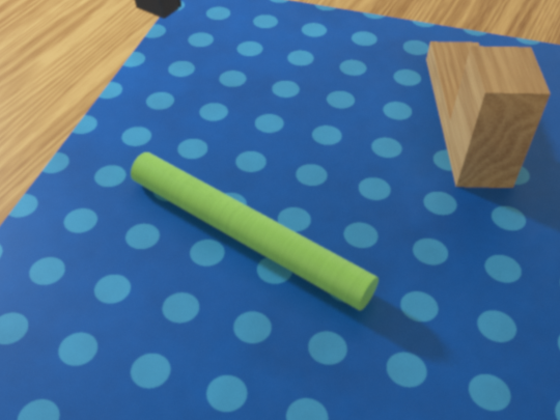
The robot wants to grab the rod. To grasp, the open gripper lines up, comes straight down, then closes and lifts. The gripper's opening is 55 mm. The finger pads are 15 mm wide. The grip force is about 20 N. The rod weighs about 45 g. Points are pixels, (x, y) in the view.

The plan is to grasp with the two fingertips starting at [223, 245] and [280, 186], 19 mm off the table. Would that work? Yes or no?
No
